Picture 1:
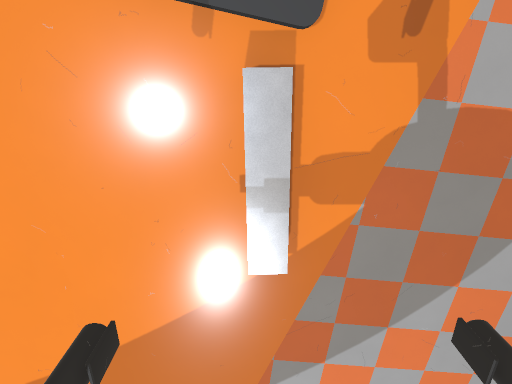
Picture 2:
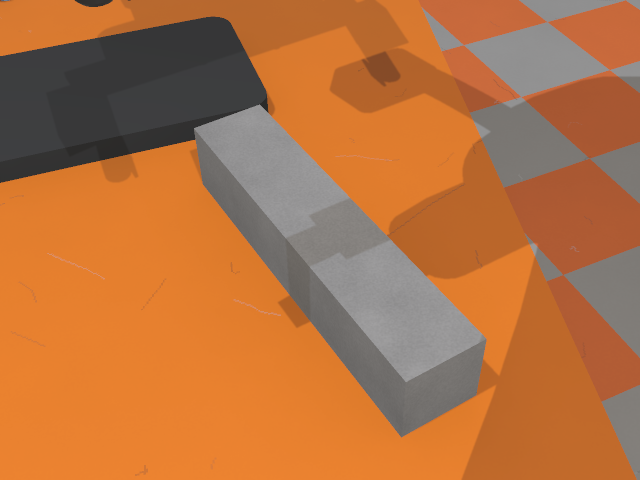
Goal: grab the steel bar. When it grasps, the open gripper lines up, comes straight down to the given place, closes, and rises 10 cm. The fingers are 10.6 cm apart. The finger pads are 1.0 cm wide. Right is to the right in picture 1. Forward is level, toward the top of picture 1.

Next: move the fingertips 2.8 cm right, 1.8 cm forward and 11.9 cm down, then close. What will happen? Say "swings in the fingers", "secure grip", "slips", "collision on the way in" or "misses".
secure grip

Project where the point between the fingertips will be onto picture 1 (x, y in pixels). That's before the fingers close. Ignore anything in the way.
(309, 171)
